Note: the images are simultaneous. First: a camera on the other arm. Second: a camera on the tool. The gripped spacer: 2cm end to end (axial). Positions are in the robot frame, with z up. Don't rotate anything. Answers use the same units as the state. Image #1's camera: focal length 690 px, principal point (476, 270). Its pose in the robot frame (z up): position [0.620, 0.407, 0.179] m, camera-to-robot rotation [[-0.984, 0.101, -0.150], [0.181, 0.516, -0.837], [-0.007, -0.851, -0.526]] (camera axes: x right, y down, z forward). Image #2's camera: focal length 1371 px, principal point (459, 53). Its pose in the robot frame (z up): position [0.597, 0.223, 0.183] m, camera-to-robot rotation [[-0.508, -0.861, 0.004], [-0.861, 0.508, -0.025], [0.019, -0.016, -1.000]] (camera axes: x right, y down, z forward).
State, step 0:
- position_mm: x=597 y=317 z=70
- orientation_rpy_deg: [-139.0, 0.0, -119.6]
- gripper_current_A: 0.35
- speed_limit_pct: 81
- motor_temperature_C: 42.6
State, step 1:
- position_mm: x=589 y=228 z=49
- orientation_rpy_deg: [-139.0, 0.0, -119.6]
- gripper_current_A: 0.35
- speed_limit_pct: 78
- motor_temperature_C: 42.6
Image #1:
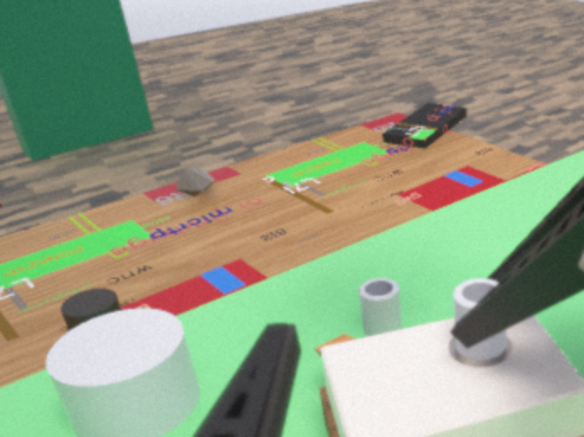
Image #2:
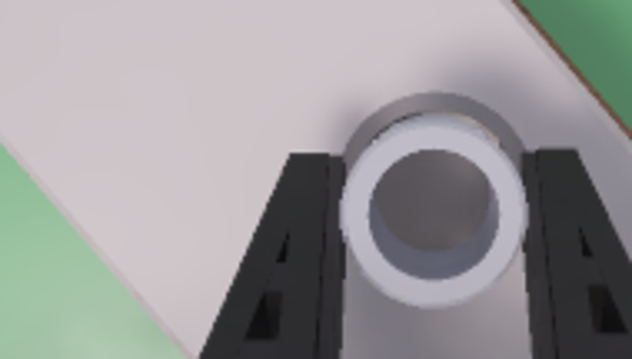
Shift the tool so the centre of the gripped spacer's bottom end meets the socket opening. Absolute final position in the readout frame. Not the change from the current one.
x=589 y=228 z=48

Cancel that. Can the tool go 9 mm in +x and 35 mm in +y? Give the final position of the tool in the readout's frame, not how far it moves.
x=598 y=263 z=49

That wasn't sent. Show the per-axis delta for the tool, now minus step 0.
x=-8 y=-89 z=-21
